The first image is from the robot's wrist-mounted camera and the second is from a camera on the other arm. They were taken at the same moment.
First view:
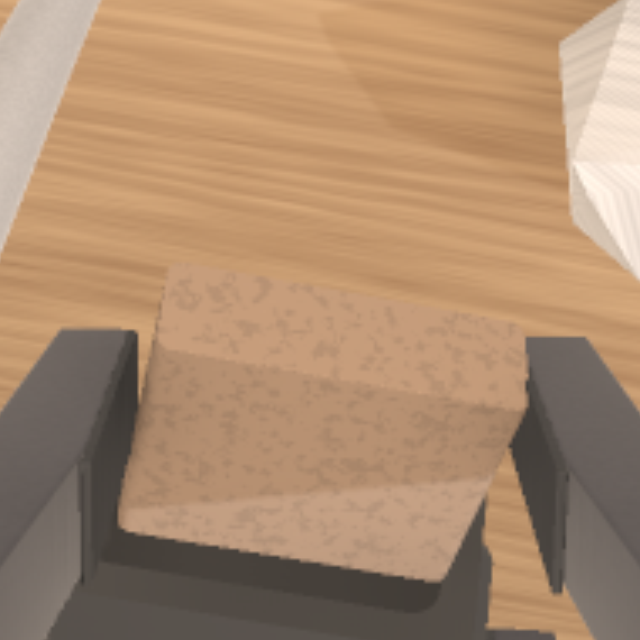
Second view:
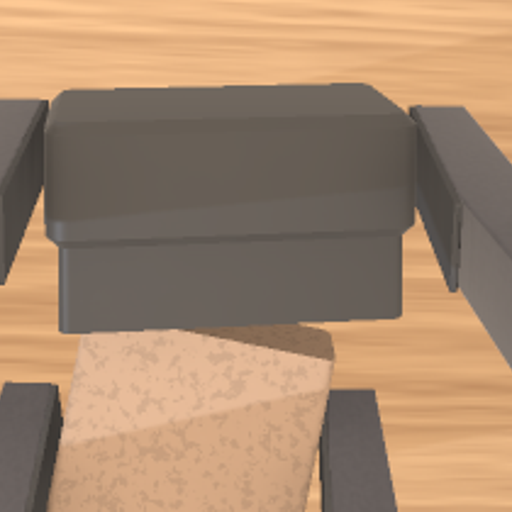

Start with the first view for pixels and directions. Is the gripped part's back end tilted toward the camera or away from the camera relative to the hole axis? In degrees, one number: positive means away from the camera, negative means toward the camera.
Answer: -2

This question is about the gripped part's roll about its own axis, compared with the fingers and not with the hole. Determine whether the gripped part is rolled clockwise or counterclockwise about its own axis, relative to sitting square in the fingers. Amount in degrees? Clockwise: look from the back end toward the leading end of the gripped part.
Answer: Clockwise, 2°

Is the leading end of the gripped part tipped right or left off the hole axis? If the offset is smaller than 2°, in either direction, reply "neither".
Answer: Left

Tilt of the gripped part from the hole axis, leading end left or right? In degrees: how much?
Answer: Left, 11°

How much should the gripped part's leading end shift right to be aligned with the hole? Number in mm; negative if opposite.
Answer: -1.7

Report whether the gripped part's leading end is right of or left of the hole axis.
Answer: Right

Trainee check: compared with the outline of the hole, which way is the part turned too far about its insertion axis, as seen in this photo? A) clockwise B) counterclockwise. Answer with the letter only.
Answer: B
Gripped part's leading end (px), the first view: [285, 512]
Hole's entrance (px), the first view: [267, 531]
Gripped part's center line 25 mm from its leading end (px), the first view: [345, 337]
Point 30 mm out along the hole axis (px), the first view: [265, 308]
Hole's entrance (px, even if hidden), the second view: [225, 295]
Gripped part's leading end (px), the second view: [211, 320]
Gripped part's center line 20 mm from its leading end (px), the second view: [180, 479]
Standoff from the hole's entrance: 3.2 mm
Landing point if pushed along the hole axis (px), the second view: [211, 295]
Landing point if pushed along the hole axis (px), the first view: [285, 533]
